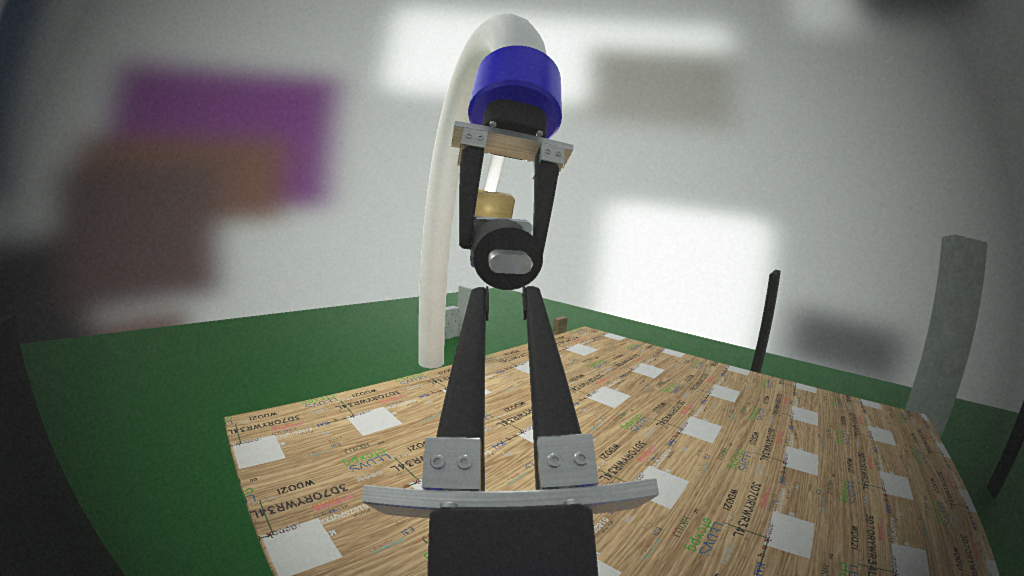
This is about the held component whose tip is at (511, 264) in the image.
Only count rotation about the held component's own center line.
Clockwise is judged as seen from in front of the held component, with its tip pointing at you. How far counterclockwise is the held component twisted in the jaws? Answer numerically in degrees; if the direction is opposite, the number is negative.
+6
